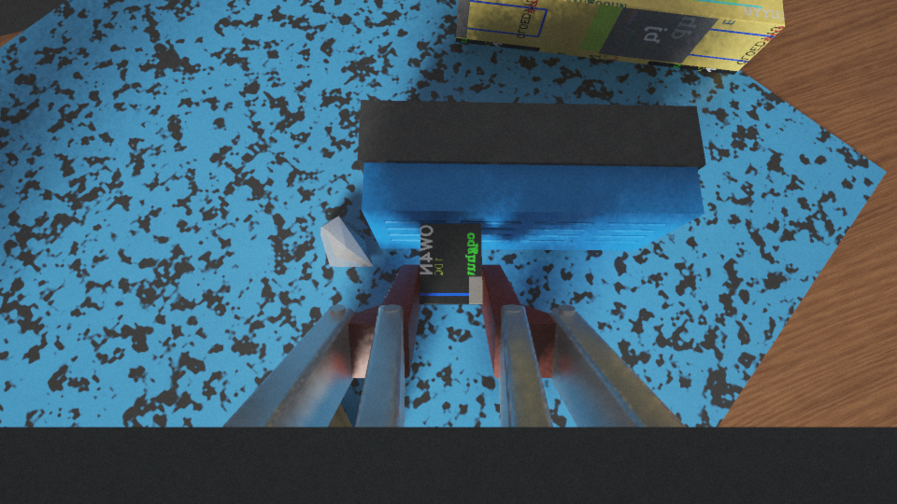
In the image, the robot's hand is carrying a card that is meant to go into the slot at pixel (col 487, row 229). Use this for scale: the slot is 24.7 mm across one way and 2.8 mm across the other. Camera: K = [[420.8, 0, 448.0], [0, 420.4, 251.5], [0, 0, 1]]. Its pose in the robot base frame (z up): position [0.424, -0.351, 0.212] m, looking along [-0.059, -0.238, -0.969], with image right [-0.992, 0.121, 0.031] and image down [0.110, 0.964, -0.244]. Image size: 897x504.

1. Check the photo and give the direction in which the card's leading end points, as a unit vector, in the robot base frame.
[-0.12, -0.99, 0.00]
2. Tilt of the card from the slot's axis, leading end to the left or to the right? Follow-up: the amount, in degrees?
0°
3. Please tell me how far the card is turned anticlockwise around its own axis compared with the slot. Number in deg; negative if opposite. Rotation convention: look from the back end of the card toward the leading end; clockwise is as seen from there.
2
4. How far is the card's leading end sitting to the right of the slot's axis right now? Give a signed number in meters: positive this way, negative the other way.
-0.0152
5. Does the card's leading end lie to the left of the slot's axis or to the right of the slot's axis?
Left
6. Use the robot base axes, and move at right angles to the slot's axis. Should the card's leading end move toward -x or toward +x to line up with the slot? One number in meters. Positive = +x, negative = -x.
-0.0164
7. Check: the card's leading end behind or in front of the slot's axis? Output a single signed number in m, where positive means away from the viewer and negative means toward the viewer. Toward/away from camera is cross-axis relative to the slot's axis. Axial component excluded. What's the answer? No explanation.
-0.0162
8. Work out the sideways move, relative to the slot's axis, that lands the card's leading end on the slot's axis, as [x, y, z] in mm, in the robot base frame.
[-16.4, 2.0, -14.9]
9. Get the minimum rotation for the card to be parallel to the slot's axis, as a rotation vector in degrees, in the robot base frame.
[0, 0, 0]
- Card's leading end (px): (450, 224)
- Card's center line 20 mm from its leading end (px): (451, 273)
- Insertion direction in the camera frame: [0.00, -0.97, 0.24]
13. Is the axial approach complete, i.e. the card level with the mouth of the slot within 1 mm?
No
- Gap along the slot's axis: 0.0027 m
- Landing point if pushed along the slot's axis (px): (450, 217)
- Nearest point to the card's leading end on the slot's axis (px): (487, 235)
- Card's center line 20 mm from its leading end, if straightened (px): (451, 273)
